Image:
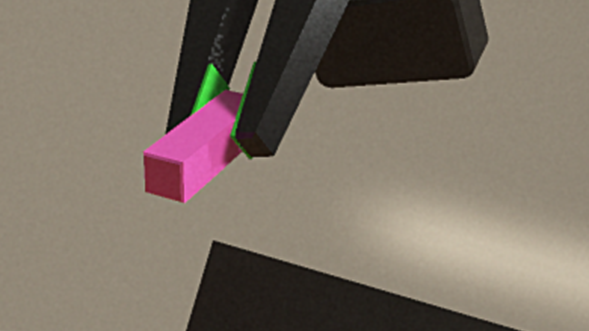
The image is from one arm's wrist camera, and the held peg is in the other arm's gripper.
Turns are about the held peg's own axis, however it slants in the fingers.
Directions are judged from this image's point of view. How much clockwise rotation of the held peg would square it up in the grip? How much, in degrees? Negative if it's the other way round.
-14
